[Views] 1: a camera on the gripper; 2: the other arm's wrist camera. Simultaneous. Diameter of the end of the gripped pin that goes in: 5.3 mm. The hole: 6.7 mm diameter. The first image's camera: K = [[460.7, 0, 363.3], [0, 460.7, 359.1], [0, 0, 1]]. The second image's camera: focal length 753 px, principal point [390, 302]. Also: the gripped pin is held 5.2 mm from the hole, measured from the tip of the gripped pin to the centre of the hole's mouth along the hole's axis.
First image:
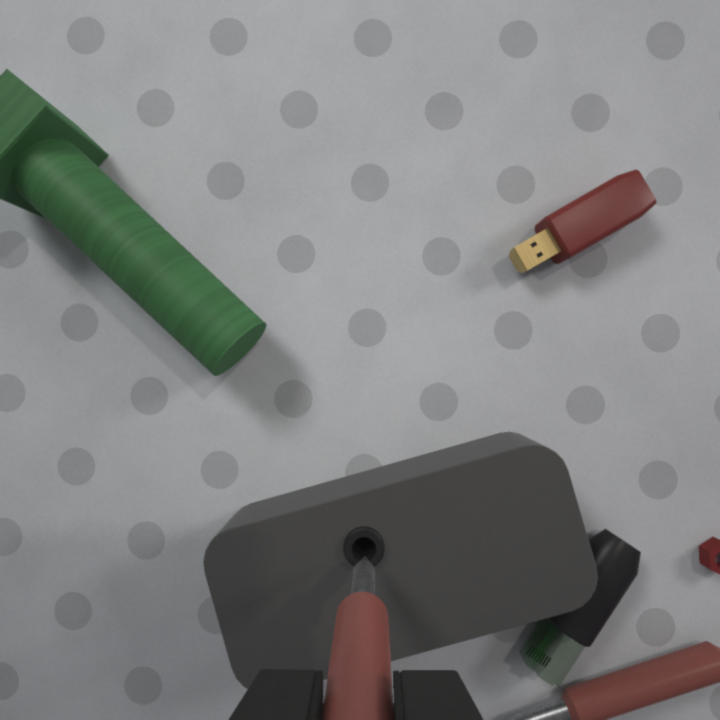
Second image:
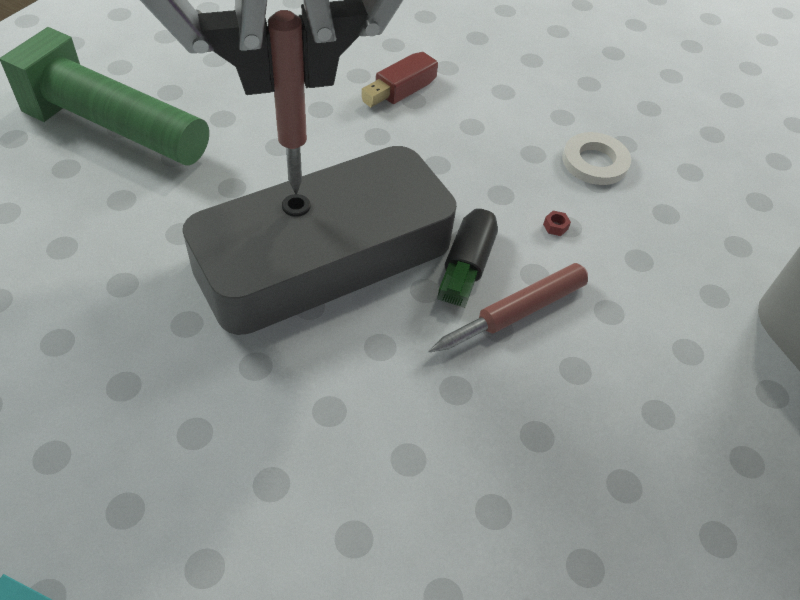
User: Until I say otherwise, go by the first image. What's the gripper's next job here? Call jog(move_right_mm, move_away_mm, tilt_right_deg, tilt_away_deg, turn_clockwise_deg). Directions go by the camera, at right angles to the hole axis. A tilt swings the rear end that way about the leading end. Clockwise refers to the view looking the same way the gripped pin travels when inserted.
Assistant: jog(-0.3, -0.1, 0, 0, 0)
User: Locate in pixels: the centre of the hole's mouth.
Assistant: [364, 549]
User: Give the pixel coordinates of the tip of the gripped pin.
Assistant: [364, 558]
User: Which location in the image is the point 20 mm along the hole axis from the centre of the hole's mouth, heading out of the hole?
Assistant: [362, 585]
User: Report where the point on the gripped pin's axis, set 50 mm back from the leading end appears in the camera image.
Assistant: [358, 702]
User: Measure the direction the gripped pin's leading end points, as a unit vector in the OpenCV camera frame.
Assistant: [0.02, 0.00, 1.00]
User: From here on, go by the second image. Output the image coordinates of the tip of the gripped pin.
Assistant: [296, 193]
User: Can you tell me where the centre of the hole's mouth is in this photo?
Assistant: [296, 203]
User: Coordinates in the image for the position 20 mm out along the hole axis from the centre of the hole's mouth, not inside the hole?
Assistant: [293, 165]
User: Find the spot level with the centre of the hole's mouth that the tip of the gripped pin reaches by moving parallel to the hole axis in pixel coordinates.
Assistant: [296, 203]
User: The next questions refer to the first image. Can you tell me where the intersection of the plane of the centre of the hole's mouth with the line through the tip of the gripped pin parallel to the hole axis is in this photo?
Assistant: [364, 549]
